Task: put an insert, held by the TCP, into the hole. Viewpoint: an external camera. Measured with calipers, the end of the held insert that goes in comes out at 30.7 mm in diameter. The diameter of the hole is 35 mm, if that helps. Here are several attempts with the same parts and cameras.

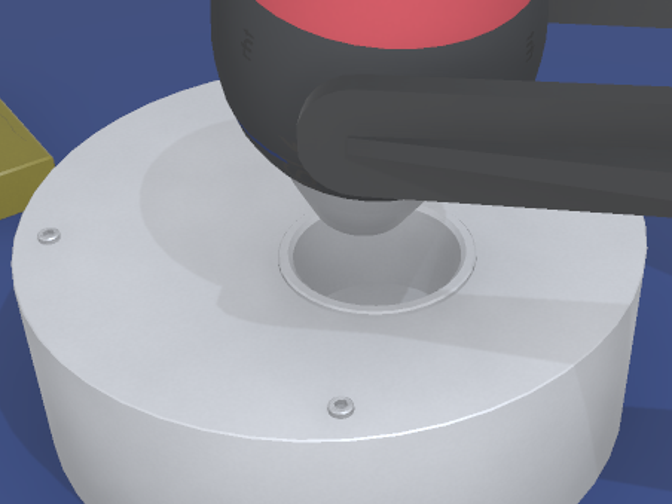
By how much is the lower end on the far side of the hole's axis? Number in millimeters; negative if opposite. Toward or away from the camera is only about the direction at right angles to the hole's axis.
-0.4
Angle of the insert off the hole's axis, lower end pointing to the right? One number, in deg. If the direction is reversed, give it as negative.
-5
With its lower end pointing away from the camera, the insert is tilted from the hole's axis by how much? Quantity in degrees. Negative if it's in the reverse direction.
11
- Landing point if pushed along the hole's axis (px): [362, 251]
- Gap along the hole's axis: 12.8 mm

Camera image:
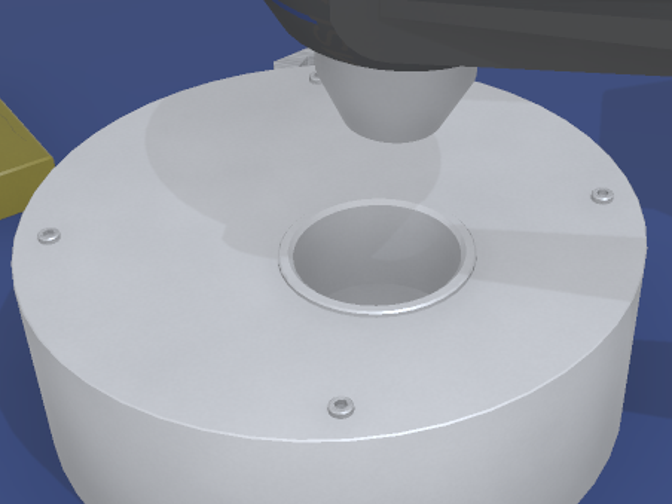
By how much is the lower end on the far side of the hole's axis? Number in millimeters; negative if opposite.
4.0
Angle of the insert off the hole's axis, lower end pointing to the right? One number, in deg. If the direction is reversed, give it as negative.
-4
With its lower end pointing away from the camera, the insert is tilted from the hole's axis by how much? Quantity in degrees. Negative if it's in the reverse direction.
1
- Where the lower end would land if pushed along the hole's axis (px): [393, 237]
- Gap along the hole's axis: 29.5 mm

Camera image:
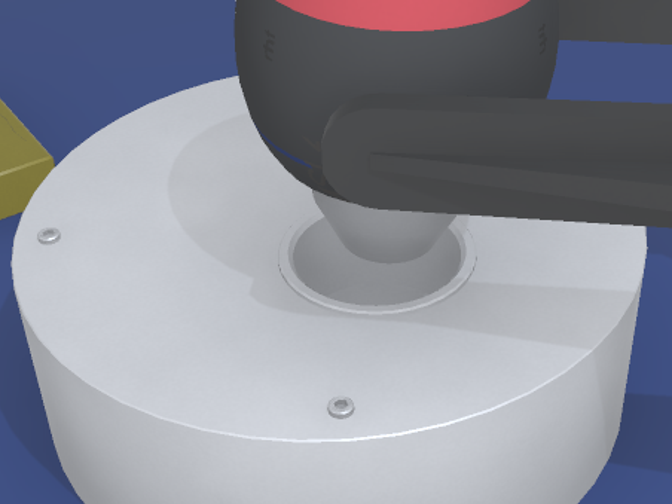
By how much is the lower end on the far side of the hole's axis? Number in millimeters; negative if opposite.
-2.0
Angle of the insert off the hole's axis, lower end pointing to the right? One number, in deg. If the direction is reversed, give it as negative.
-2
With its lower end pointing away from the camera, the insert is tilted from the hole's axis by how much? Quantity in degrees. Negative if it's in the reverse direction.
1
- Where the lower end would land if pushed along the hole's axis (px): [388, 255]
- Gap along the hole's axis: 5.5 mm

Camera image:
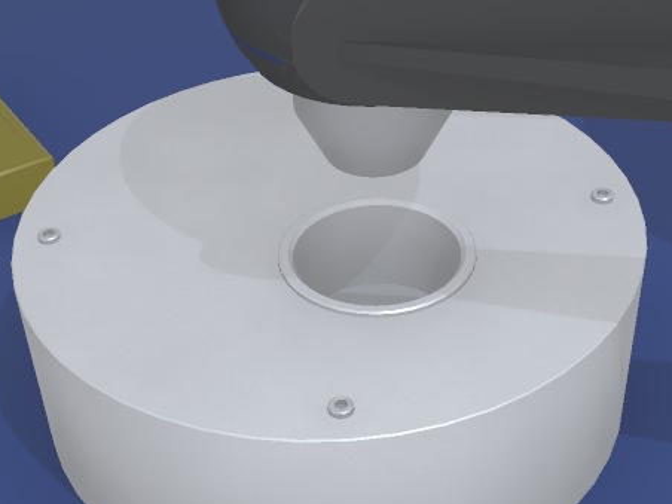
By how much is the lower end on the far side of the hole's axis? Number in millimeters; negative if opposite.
0.0
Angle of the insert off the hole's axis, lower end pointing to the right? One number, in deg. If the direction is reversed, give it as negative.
0
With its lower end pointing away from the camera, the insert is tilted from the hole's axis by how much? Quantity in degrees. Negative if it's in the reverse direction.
0
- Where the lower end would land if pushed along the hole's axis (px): [376, 249]
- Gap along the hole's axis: 24.3 mm

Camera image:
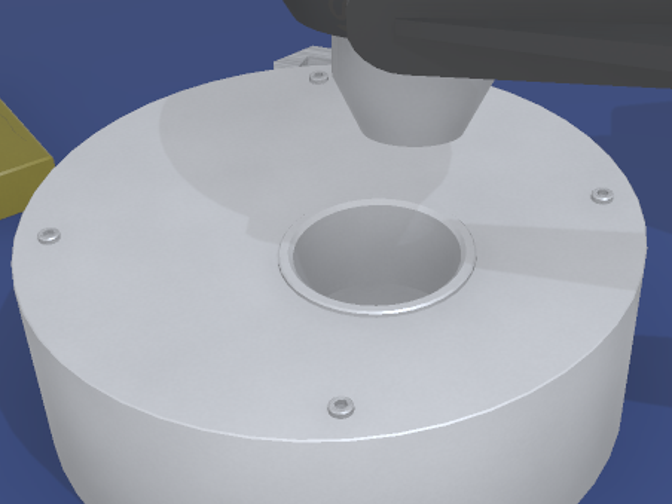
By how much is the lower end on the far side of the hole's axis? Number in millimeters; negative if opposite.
-1.2
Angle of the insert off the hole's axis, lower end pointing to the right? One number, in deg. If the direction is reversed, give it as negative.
-1
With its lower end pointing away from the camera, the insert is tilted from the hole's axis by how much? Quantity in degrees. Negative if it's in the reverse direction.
-12
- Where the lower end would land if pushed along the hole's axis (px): [412, 252]
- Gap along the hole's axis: 29.4 mm

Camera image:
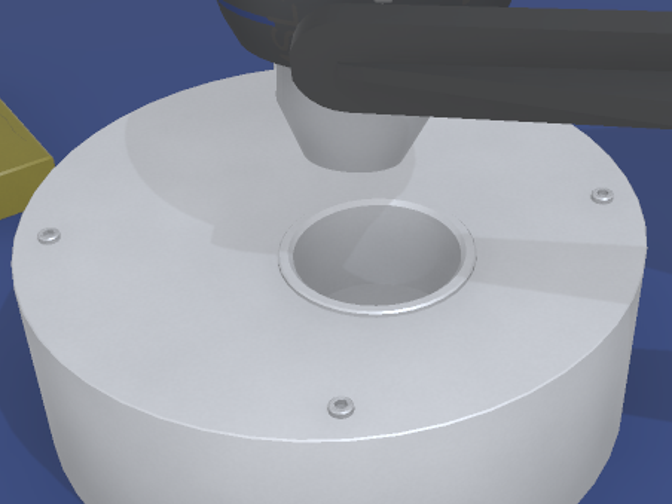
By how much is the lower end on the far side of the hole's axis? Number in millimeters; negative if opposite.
0.3
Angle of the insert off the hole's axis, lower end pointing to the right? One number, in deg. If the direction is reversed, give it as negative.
-4
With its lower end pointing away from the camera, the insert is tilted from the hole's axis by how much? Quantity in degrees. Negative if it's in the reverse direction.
-11
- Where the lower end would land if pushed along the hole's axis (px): [356, 249]
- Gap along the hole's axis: 23.3 mm
